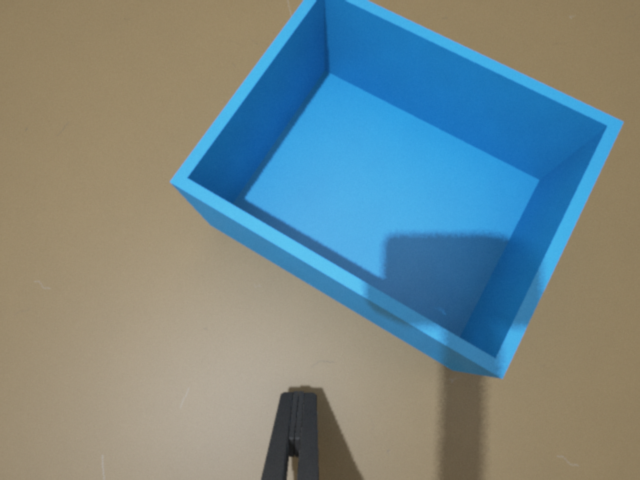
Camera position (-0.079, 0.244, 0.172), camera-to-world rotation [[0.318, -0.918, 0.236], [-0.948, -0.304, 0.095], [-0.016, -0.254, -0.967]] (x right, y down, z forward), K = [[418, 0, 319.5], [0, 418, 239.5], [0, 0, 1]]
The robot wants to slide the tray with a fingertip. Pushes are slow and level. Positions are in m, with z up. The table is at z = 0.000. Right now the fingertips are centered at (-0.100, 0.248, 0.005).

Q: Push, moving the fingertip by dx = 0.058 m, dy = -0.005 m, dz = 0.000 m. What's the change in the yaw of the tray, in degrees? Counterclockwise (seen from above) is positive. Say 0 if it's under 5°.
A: 0

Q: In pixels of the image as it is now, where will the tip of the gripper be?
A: (358, 259)
